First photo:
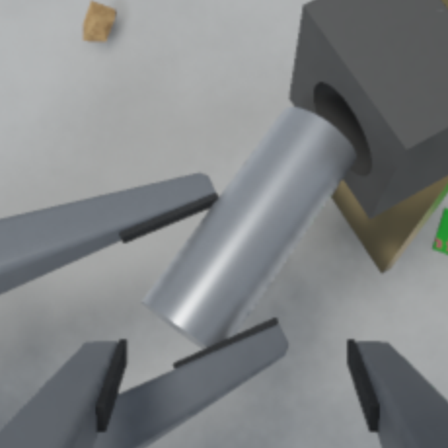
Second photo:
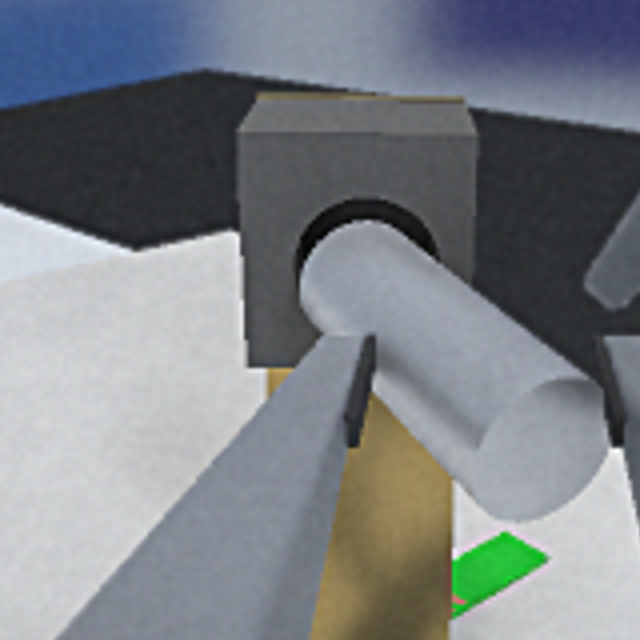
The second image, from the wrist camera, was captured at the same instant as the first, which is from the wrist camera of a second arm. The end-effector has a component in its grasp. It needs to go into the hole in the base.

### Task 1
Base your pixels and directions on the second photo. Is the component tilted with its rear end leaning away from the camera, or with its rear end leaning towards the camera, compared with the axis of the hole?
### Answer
away
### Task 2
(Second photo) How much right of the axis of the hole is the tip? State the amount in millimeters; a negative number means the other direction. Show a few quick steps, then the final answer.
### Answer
Tip at (358, 280), hole at (367, 267)
Gap along the axis ≈ 5.9 mm
Pushed straight in, it lands at (359, 267)
Its miss has a component of 7.6 px left
Scale that way ≈ 5.64 px/mm
Offset = 7.6 / 5.64 = 1.3 mm
Answer: -1.3
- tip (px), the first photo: (318, 136)
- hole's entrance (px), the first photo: (341, 129)
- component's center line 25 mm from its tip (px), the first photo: (260, 216)
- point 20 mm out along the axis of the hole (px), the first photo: (271, 166)
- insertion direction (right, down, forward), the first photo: [0.87, -0.46, 0.19]
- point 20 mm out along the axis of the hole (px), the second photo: (365, 312)
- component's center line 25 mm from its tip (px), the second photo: (426, 343)
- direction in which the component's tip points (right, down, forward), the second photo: [-0.51, -0.25, 0.82]
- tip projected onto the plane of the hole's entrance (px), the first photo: (338, 125)
